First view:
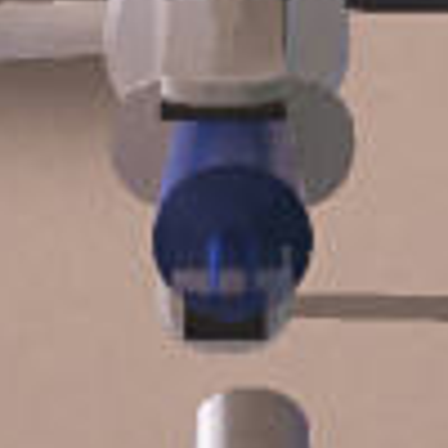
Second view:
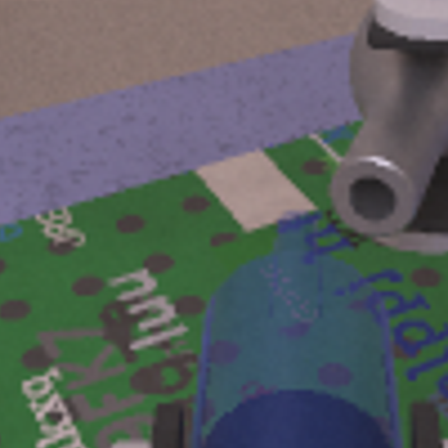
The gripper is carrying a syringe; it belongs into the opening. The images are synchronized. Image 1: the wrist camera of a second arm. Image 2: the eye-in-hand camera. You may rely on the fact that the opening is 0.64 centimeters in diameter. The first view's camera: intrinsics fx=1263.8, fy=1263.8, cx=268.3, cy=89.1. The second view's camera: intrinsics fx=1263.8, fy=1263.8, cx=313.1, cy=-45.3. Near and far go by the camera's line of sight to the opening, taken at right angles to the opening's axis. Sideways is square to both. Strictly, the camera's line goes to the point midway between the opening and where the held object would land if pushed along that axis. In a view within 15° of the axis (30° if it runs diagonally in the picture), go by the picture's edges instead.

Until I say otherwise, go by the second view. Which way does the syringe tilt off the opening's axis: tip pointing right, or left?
Left

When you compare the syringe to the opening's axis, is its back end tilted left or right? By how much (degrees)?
16° right
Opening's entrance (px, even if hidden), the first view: (250, 428)
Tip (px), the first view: (232, 302)
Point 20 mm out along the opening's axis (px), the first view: (248, 302)
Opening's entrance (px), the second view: (372, 199)
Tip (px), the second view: (296, 226)
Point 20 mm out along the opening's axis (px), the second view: (329, 286)
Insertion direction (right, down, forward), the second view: [0.29, -0.32, 0.90]
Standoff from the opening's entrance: 11.8 mm
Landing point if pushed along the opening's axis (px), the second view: (324, 179)
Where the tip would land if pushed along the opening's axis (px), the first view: (232, 378)

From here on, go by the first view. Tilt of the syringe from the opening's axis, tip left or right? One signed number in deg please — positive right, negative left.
0

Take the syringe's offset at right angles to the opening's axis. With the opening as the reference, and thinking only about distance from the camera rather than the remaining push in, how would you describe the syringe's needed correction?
Further from the camera

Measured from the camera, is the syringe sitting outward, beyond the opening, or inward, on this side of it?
Inward
